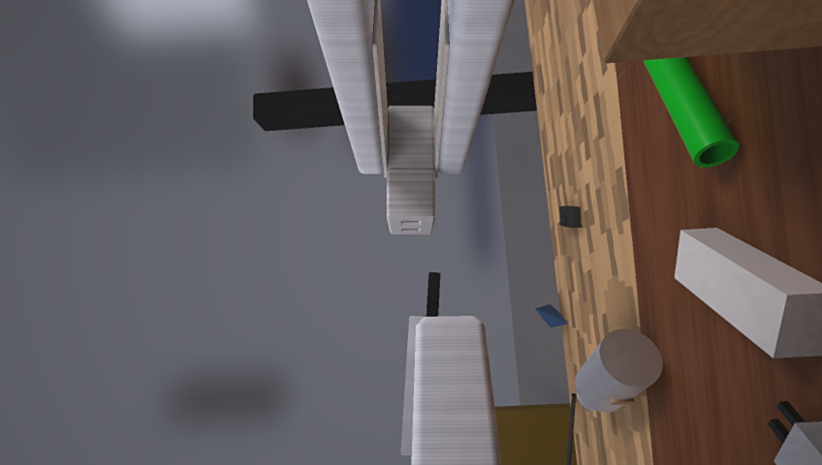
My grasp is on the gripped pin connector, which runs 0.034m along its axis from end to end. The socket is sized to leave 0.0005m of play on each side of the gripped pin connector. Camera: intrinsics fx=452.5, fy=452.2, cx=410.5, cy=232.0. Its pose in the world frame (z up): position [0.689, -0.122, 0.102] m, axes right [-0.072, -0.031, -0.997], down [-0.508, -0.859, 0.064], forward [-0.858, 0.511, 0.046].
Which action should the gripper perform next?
Swing the gripped pin connector's back end 4° to the right, pivoting on its tip. Move the gripped pin connector 4.9 mm to the left and 1.2 mm nearer to the camera. Then push it straight in.

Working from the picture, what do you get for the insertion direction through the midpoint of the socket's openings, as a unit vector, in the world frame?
[0.34, 0.94, -0.05]

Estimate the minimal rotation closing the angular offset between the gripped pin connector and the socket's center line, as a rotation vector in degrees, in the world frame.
[3, -1, -1]

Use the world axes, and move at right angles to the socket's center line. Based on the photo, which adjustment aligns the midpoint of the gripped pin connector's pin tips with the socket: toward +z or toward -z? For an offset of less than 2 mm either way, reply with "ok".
+z

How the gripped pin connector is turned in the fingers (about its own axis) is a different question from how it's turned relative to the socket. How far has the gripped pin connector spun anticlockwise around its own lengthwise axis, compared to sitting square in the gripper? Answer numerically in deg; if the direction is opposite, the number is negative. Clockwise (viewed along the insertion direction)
-3
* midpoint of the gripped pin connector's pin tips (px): [434, 275]
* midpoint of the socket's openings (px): [411, 227]
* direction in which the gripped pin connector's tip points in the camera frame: [0.06, -0.98, 0.20]
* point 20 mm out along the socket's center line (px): [411, 320]
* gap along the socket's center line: 10.3 mm
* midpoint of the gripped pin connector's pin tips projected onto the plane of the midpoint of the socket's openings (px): [433, 227]
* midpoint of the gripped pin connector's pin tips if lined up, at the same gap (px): [411, 274]
